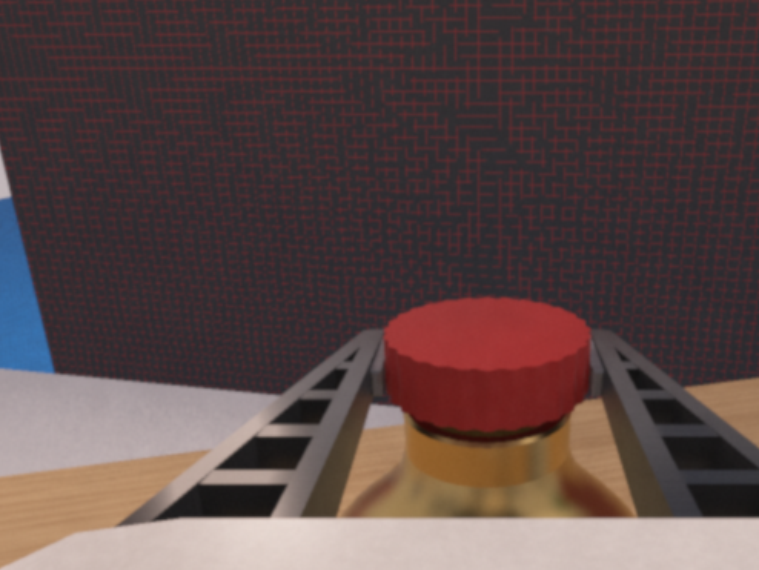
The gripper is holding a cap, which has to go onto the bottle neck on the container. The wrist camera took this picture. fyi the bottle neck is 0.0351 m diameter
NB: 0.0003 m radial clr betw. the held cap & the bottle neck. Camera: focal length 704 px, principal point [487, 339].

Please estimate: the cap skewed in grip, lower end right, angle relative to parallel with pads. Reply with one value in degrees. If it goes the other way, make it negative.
0
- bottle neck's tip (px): [487, 402]
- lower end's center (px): [487, 383]
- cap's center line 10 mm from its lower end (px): [487, 338]
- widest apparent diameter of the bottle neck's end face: 161 px
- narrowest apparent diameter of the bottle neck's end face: 72 px
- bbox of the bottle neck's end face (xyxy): [406, 370, 567, 443]
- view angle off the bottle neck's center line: 64 degrees
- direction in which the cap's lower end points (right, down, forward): [0.00, 0.93, 0.36]
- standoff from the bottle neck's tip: 4.5 mm
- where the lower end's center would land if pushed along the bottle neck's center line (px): [487, 402]
